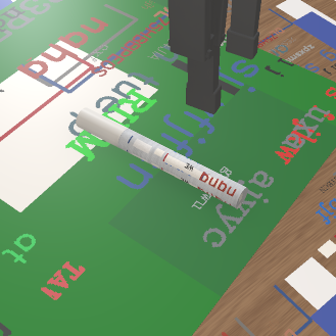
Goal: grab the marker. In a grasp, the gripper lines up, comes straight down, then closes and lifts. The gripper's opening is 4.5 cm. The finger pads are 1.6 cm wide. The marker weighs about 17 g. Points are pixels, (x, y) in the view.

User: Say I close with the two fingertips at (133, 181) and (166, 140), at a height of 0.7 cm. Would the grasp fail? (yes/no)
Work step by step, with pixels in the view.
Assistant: Way in: clear.
The fingers overlap it by 0.9 cm from their tips.
Width at the pads: 1.5 cm
Once gripped, the pads press on it head-on.
Weight: about 17 g
Center of mass: (157, 155), 0.2 cm horizontally from the middle of where it's gripped
The pads can hold that.
Answer: no
